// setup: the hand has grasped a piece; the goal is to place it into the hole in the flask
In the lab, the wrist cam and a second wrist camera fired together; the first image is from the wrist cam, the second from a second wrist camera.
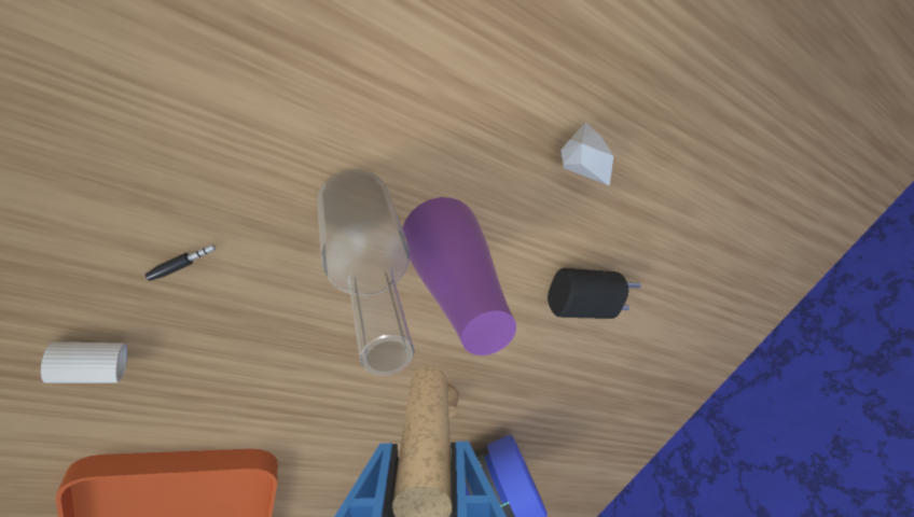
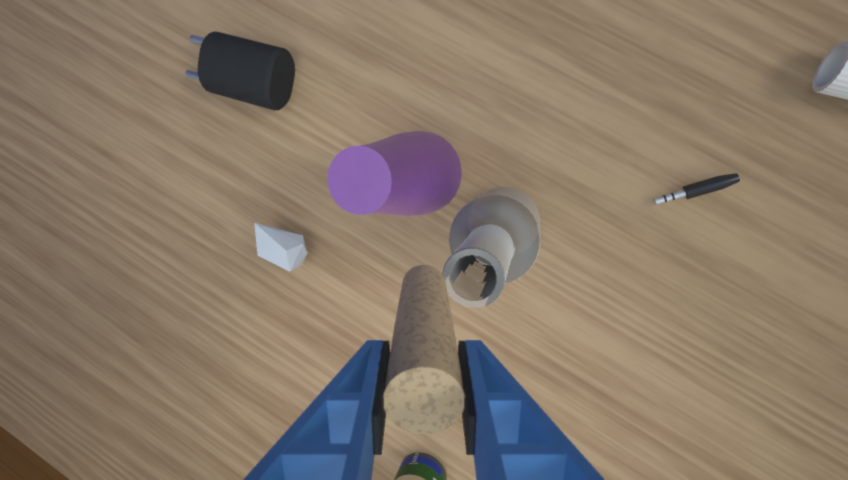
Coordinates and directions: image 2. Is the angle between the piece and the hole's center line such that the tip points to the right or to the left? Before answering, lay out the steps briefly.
Tip at (424, 284)
30 mm back along its center line: (424, 350)
If it were straight, that would be at (386, 326)
The difference has a component of 35.7 px to the right
At about 4.92 px/mm, that's 35.7 / 4.92 = 7.3 mm
Its rear end leans asin(7.3 / 30) = 14° that way, so its tip points to the left
Final answer: Left
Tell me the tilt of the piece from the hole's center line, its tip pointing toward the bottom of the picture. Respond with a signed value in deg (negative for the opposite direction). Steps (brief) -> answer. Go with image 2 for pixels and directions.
Tip at (424, 284)
30 mm back along its center line: (424, 350)
If it were straight, that would be at (386, 326)
The difference has a component of 23.7 px toward the bottom of the picture
At about 4.82 px/mm, that's 23.7 / 4.82 = 4.9 mm
Its rear end leans asin(4.9 / 30) = 9° that way, so its tip points toward the top of the picture
Final answer: -9
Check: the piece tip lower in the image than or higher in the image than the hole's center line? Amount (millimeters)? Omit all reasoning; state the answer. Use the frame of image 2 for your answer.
Higher, 1.0 mm
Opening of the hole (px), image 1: (387, 356)
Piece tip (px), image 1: (429, 381)
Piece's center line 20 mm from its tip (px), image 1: (426, 428)
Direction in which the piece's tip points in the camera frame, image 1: [-0.02, -0.40, 0.91]
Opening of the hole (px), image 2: (472, 278)
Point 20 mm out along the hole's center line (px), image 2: (461, 299)
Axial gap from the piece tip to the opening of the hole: 13.3 mm
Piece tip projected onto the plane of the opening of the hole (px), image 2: (435, 272)
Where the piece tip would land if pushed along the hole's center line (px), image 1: (420, 352)
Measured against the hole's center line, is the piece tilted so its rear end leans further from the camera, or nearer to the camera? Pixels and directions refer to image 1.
Nearer
